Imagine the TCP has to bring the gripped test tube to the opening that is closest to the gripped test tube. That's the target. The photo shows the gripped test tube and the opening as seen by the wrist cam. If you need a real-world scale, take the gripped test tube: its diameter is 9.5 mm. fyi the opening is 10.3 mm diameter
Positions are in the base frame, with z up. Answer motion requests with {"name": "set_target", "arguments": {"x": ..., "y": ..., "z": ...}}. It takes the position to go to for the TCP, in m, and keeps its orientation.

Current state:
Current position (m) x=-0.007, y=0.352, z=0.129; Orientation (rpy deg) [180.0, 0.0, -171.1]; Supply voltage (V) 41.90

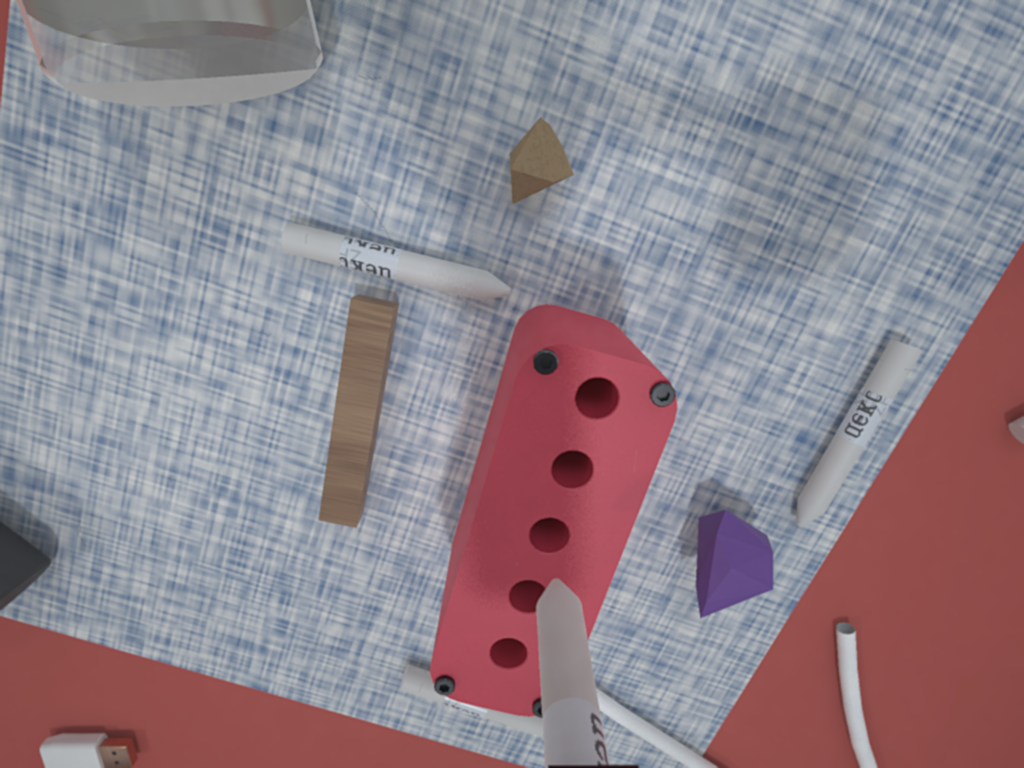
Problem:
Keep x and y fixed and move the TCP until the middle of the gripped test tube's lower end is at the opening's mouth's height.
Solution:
{"name": "set_target", "arguments": {"x": -0.007, "y": 0.352, "z": 0.110}}
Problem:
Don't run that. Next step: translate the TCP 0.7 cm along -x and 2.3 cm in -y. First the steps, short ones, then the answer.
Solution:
Now at x=-0.007, y=0.352, z=0.129
Move by x=-0.007, y=-0.023, z=0.000
x: -0.007 - 0.007 = -0.014
y: 0.352 - 0.023 = 0.329
z: 0.129 + 0.000 = 0.129
=> {"name": "set_target", "arguments": {"x": -0.014, "y": 0.329, "z": 0.129}}
